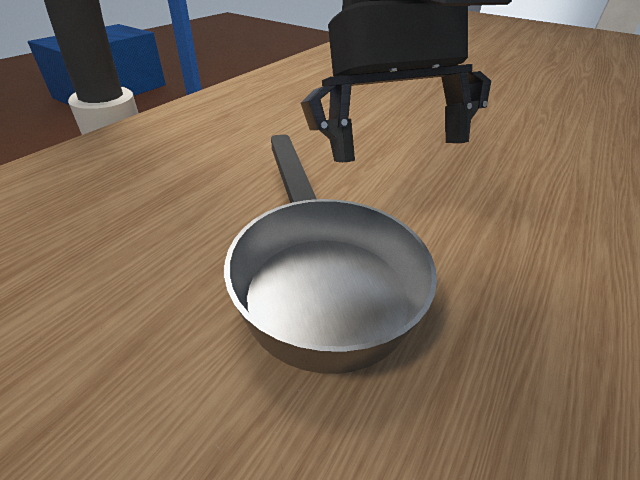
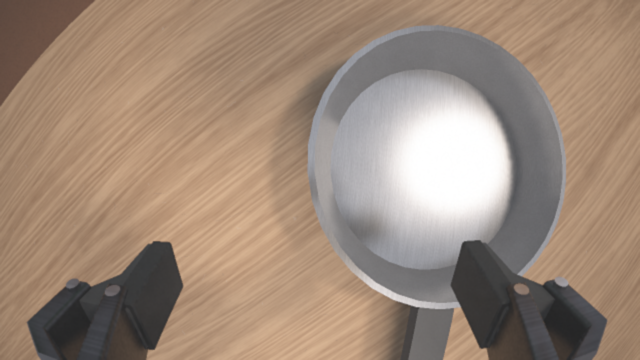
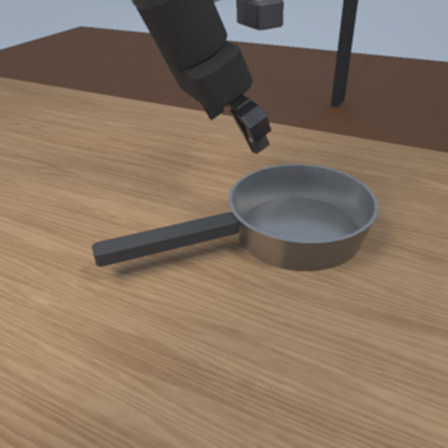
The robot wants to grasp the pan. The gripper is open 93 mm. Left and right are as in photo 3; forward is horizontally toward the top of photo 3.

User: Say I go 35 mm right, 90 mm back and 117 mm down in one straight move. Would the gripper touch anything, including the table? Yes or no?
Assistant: Yes
